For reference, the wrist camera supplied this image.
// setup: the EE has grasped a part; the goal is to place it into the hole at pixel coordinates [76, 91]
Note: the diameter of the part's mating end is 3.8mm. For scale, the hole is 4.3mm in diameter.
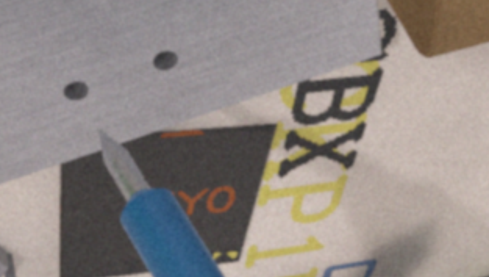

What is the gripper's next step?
Tilt the part's back end 15° left and 4° towards the camera, pivoting on its tip. Move the part 2 mm left and 6 mm away from the camera. Then slide it straight in.
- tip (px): x=100, y=130
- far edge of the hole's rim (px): x=78, y=100
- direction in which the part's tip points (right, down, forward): [-0.49, -0.73, 0.48]
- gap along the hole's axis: 16 mm
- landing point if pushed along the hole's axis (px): x=84, y=62
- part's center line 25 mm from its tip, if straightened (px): x=130, y=262
